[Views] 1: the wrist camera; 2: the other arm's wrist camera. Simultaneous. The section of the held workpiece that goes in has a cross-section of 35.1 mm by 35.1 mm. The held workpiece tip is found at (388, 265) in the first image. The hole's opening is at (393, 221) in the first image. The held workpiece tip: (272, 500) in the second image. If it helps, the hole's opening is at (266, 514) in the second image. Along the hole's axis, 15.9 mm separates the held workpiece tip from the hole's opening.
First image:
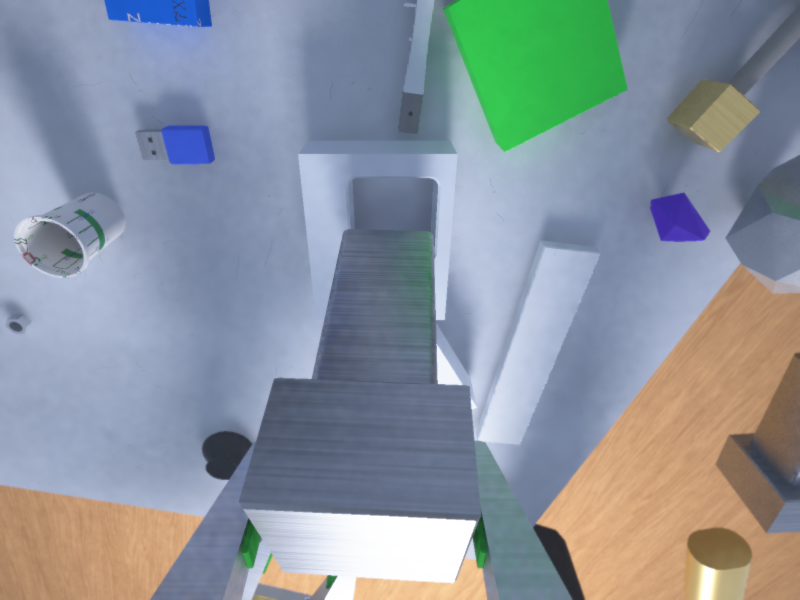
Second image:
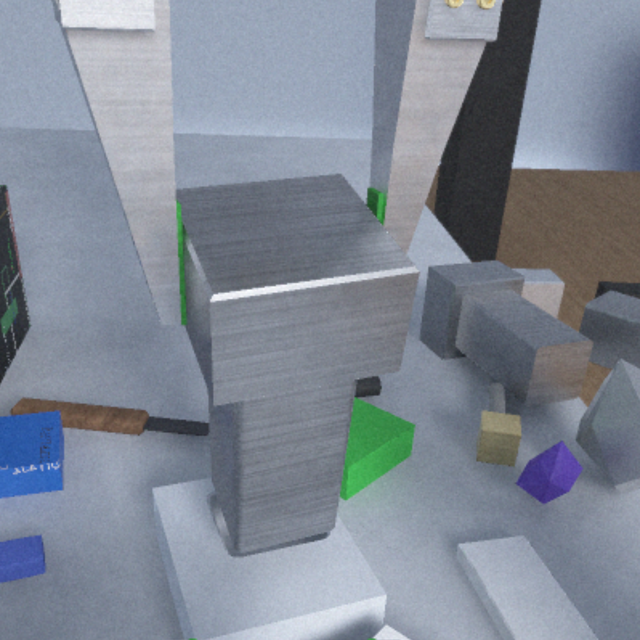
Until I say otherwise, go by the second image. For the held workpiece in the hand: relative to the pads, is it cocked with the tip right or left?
right
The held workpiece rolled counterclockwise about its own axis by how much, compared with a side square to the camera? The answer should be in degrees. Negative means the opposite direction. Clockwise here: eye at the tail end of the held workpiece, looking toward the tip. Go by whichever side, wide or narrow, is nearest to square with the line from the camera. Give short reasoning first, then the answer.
Across its tip, its midline runs from (222, 512) to (320, 489)
Square to the camera, that would run from (220, 498) to (323, 503)
So it's rolled about 19° counterclockwise
So: +19
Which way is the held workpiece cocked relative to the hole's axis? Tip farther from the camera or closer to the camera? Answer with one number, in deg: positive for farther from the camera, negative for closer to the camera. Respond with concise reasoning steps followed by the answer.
If it were straight, the held workpiece would be seen about 52° from end-on
It's seen about 39° from end-on
Its tail end leans 52 - 39 = 13° closer to the camera, so its tip points farther from the camera
So: +13
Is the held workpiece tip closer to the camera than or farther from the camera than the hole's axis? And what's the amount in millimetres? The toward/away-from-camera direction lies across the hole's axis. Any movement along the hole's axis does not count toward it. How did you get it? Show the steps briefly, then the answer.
The second image: tip at (272, 500), hole at (266, 514)
The first image: tip at (388, 265), hole at (393, 221)
Let g be the gap along the axis, d the offset away from the second image's camera, and s the offset to the right in the second image
s ≈ 1.9 mm
In the second image it looks 4.5 mm out along the axis: 0.78 g + 0.63 d = 4.5
In the first image it looks 17.5 mm out along the axis: 0.37 g - 0.88 d + 0.3 s = 17.5
Solving: g = 15.9 mm, d = -12.6 mm
So: closer, 12.6 mm
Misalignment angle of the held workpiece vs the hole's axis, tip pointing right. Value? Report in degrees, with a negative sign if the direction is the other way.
-1
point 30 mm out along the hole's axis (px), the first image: (393, 252)
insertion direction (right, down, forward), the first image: [0.00, -0.52, 0.85]
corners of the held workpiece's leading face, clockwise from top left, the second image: (209, 474), (303, 454), (337, 529), (235, 554)
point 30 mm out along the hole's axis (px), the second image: (267, 446)
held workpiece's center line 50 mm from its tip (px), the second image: (277, 393)
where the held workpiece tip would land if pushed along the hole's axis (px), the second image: (271, 536)
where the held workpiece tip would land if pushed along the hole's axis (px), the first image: (388, 248)
